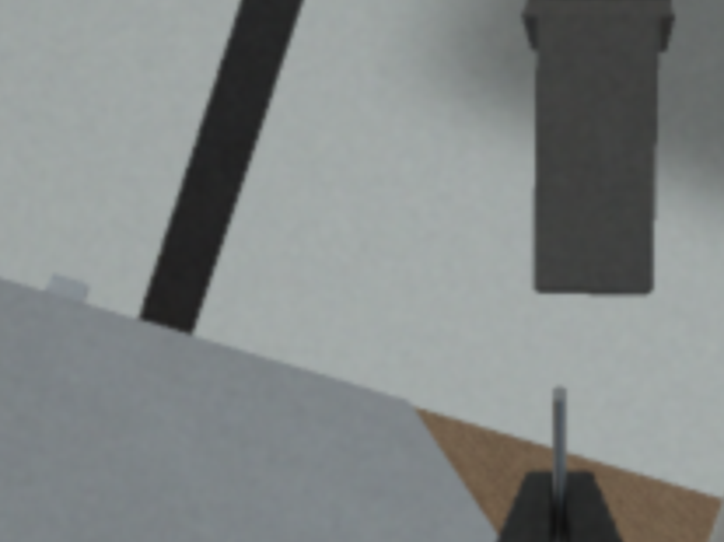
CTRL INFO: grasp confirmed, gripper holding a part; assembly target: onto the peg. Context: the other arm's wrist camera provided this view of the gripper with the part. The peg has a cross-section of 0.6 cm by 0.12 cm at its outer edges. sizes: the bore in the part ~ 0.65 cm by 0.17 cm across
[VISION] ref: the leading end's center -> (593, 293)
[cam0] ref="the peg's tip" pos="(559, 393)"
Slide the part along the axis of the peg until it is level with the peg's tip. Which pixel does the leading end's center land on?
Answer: (592, 393)
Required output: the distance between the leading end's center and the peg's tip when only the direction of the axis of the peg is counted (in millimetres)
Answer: 9.6 mm
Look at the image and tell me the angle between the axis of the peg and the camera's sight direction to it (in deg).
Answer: 77 deg
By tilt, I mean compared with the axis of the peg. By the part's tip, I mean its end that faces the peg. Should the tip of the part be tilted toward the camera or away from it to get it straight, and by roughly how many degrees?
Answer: Away from the camera, 9°
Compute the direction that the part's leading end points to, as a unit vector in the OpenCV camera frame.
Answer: [-0.02, 1.00, 0.09]
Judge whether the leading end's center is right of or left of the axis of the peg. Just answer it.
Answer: right
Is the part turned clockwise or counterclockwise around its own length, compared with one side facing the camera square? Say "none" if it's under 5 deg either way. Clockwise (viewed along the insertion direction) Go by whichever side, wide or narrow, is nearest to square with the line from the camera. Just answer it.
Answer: none
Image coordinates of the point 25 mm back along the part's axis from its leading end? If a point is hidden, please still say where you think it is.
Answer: (598, 20)
